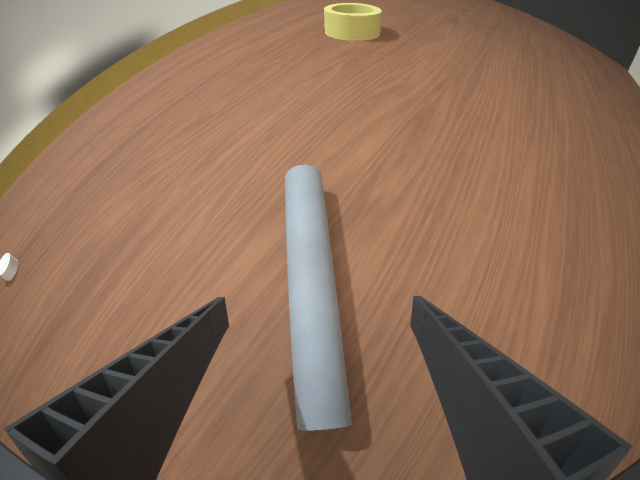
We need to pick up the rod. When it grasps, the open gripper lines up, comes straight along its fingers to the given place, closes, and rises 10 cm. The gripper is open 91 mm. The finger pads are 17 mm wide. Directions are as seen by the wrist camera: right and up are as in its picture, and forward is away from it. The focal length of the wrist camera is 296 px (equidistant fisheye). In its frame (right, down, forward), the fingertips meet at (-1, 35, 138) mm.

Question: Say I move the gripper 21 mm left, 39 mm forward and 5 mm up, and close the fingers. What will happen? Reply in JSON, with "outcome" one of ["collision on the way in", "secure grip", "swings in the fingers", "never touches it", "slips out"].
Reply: {"outcome": "secure grip"}

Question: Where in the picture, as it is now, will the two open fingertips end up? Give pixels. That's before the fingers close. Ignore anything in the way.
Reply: (214, 288) and (359, 288)
